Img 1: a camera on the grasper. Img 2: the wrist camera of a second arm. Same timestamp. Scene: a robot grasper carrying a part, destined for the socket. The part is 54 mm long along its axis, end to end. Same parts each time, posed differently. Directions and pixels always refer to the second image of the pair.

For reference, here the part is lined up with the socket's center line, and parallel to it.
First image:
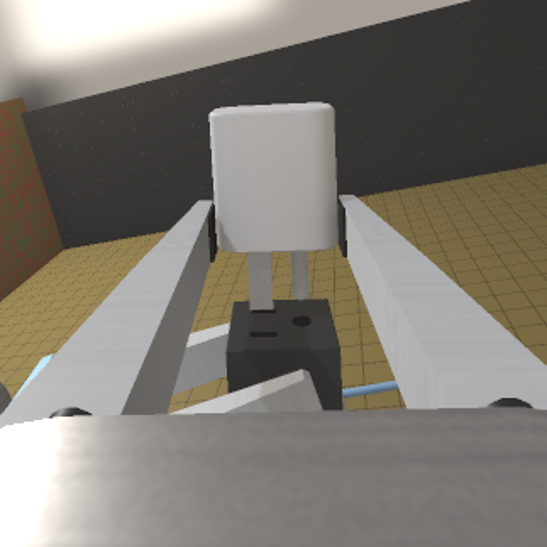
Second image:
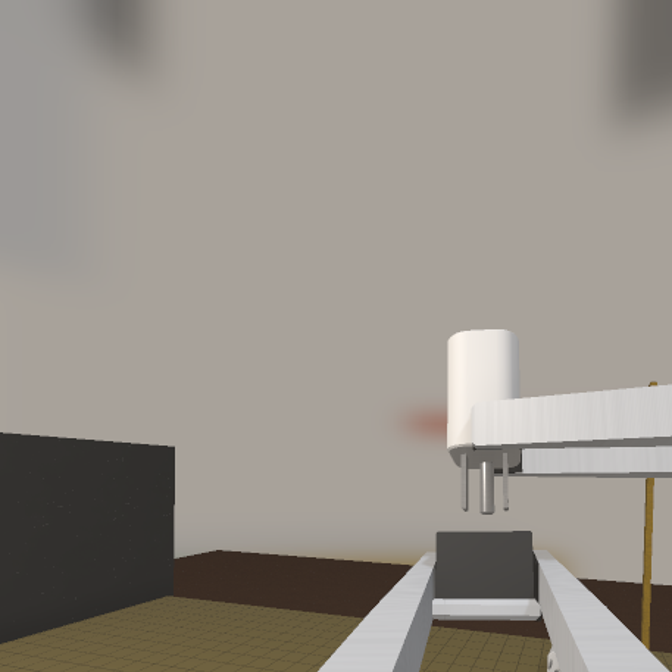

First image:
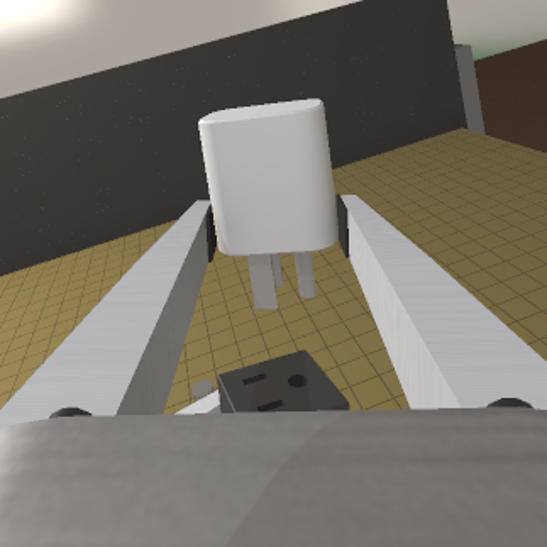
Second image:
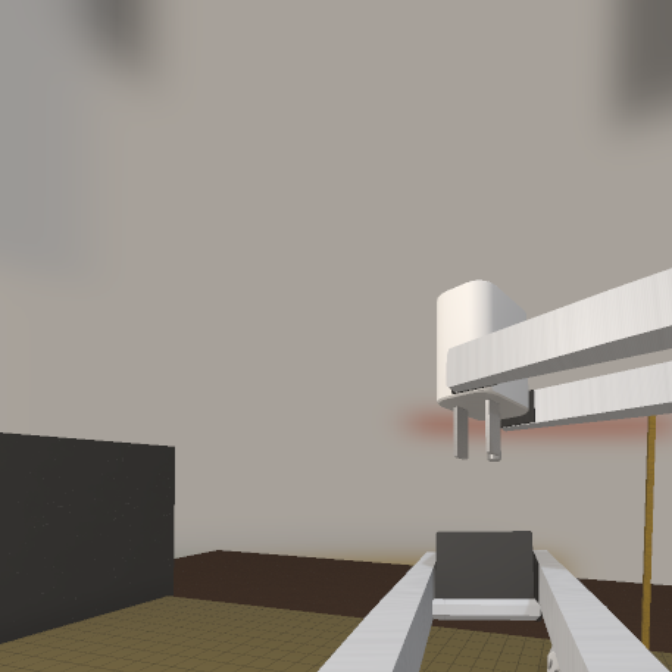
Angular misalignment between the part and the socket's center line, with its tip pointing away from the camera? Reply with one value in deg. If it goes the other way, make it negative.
+3.6
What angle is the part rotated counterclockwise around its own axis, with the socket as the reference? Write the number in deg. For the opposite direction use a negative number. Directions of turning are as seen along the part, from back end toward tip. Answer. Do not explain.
-29.7
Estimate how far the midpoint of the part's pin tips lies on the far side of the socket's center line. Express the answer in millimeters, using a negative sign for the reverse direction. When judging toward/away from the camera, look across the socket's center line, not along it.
+5.1
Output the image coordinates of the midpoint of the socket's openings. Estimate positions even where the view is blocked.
[486, 534]

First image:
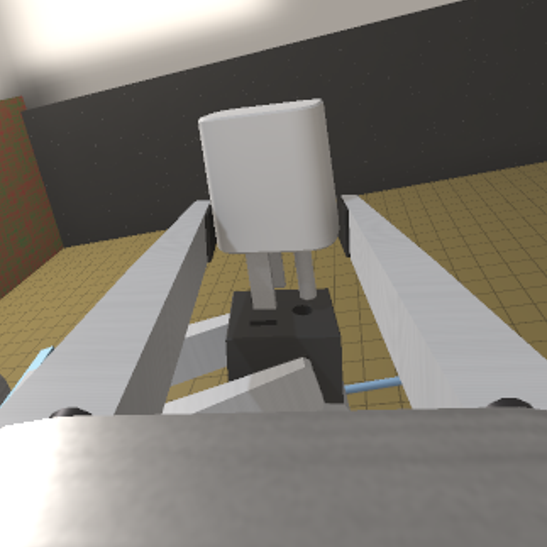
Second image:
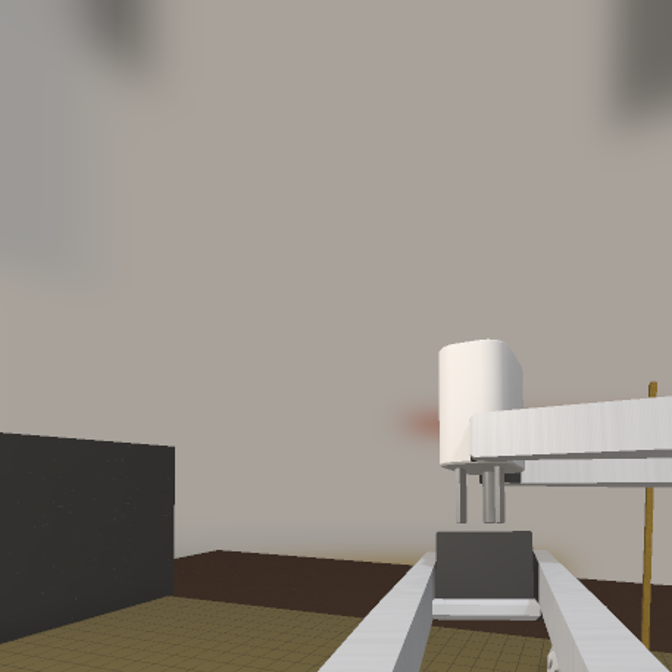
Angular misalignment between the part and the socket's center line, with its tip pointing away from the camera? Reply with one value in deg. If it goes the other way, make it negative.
+5.3
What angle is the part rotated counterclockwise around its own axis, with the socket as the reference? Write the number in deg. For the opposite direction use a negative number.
-13.2
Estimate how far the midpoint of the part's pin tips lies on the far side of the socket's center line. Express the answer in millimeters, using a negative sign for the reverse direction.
+2.0
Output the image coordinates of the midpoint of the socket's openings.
[486, 534]

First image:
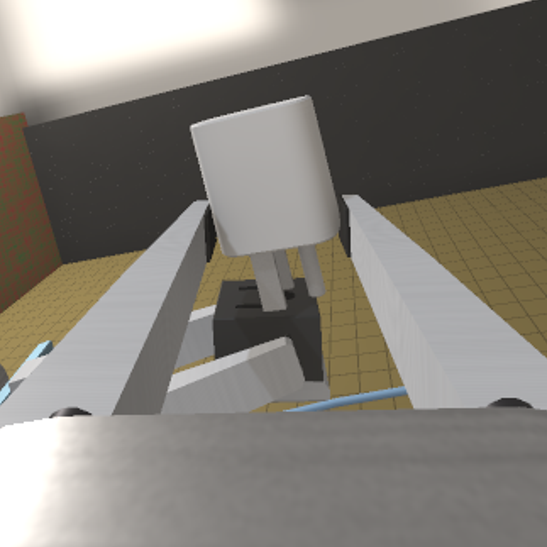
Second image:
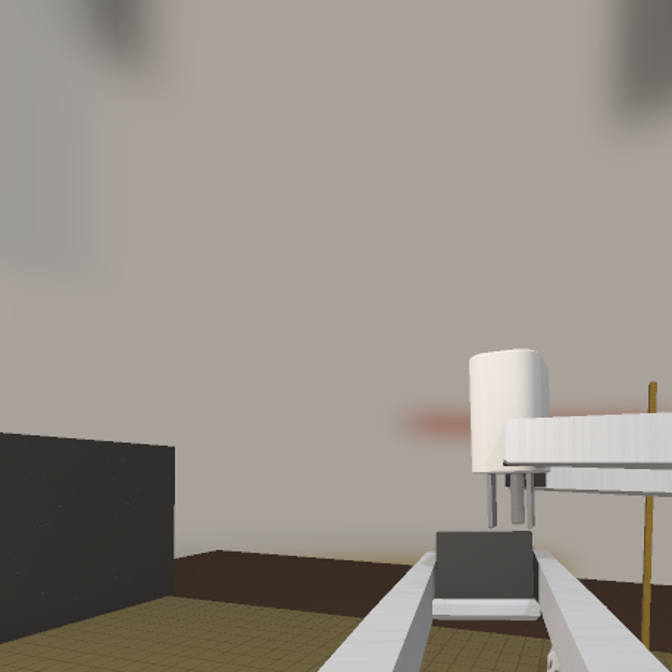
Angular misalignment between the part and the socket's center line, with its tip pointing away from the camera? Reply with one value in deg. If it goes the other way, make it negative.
+11.1
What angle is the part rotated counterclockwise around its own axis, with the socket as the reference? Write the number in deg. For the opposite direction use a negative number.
-12.0
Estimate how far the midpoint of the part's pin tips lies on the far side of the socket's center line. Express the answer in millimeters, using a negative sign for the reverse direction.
+8.7
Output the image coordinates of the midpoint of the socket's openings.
[486, 534]

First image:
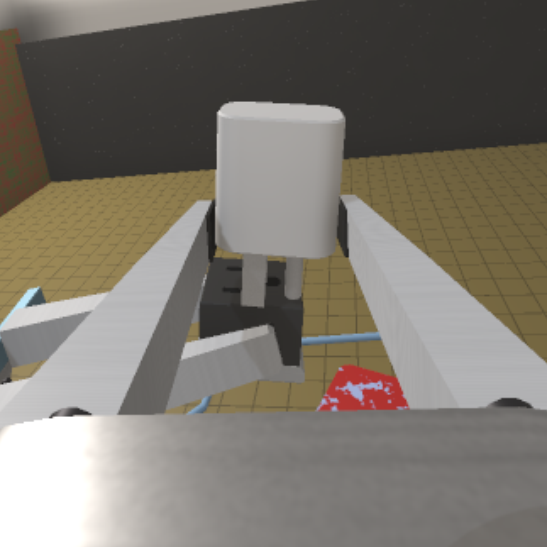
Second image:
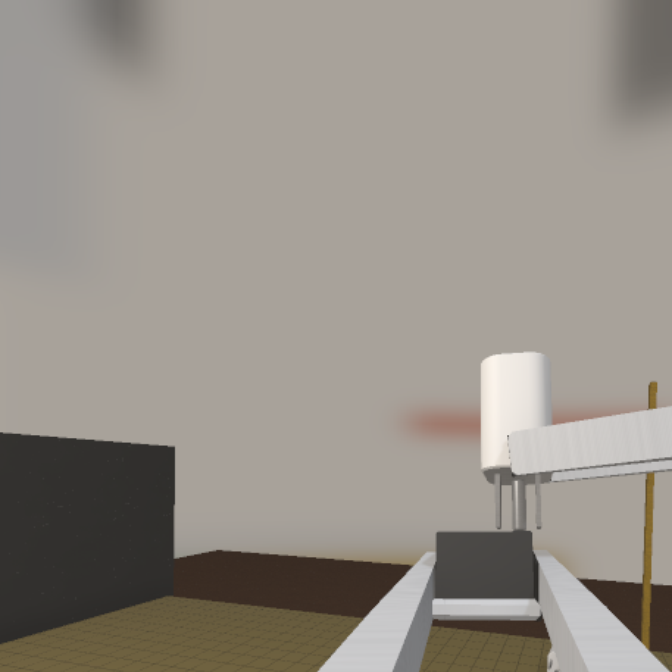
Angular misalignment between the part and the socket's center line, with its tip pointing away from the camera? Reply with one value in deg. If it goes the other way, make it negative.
+0.5
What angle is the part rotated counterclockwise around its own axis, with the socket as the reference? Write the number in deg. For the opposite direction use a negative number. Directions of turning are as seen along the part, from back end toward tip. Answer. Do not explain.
-2.7
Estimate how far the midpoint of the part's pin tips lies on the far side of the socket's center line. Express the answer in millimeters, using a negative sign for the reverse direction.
+5.6
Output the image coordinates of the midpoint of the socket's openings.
[486, 534]
